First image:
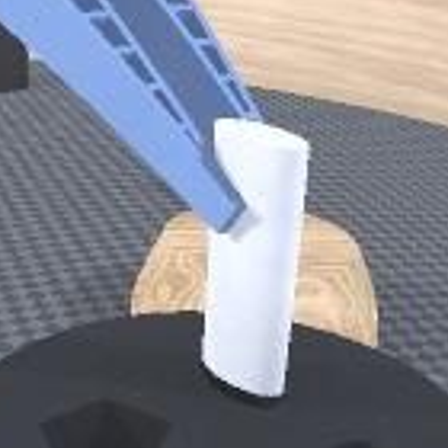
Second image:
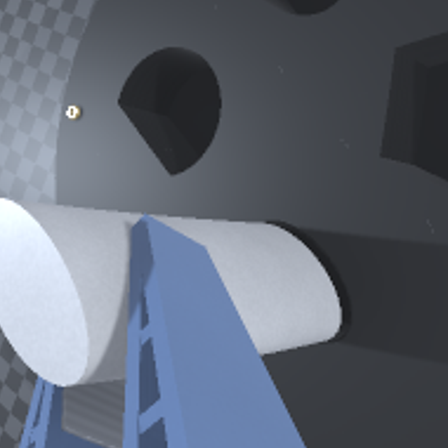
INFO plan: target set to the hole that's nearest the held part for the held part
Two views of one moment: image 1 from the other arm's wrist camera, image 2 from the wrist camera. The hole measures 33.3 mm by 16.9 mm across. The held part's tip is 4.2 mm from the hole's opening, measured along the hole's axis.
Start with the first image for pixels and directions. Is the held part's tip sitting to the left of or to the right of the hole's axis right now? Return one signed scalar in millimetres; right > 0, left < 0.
0.1
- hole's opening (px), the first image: (240, 383)
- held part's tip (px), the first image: (242, 371)
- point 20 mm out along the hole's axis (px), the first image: (245, 327)
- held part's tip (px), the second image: (289, 281)
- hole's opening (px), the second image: (298, 280)
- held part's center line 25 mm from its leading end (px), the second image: (229, 285)
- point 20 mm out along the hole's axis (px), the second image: (253, 283)
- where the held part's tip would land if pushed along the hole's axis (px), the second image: (298, 280)
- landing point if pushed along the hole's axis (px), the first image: (241, 383)
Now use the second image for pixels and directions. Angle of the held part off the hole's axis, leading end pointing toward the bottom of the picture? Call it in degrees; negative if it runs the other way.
0
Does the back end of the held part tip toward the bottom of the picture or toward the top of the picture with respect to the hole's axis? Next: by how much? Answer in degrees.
0 degrees
